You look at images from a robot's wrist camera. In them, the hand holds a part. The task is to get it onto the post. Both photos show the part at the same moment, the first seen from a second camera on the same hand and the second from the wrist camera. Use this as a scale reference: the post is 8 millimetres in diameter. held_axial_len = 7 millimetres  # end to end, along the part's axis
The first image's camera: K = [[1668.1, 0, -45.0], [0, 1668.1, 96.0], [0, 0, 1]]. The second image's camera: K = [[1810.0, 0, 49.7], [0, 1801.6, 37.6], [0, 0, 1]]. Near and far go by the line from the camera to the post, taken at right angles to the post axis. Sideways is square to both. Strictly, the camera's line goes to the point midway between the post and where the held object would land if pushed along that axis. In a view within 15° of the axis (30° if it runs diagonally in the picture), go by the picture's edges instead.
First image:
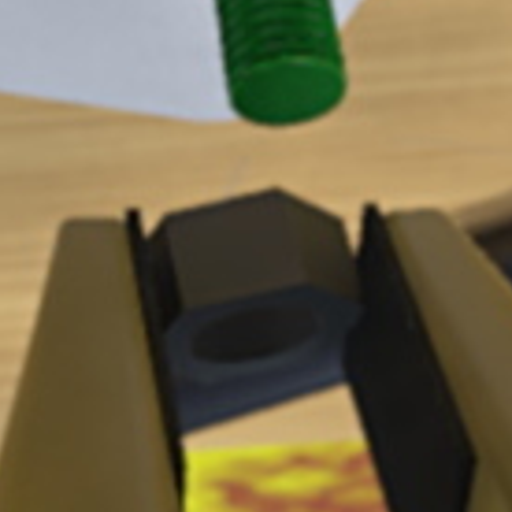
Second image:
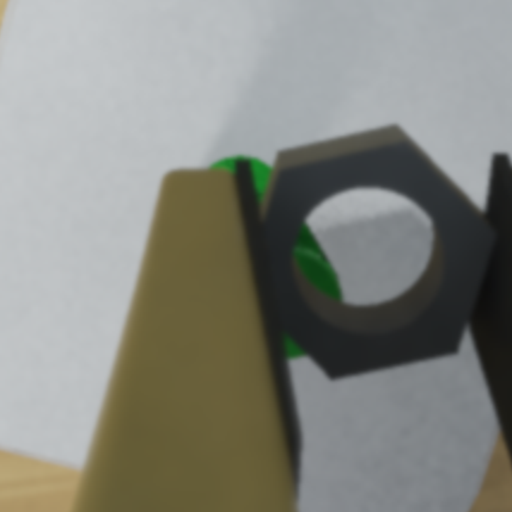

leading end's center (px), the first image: [230, 240]
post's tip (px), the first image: [288, 96]
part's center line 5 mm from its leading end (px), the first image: [247, 309]
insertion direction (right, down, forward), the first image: [-0.02, -0.82, 0.57]
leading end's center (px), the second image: [361, 236]
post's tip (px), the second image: [285, 305]
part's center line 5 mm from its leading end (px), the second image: [366, 254]
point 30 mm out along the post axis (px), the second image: [367, 484]
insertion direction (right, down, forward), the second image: [-0.01, -0.15, 0.99]
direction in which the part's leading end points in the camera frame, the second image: [0.11, -0.11, 0.99]
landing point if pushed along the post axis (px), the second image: [342, 209]
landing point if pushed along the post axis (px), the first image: [218, 151]
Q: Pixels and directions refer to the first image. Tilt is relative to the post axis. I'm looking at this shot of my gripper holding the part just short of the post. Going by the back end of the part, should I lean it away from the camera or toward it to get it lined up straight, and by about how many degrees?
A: Toward the camera, 3.9°
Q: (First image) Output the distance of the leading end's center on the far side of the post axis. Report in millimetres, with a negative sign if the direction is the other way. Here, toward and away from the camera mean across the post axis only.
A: +5.4
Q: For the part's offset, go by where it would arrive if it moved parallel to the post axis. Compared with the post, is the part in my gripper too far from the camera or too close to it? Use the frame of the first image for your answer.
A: It's too far from the camera.
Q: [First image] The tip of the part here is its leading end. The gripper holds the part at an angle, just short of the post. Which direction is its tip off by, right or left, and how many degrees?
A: Left, 6.1 degrees
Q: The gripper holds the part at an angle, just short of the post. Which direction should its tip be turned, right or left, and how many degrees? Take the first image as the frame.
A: Right, 6.1 degrees
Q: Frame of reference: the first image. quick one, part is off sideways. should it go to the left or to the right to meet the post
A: to the right
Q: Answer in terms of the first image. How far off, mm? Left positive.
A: 5.0 mm
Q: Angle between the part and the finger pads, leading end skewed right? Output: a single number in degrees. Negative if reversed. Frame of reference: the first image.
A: -6.8
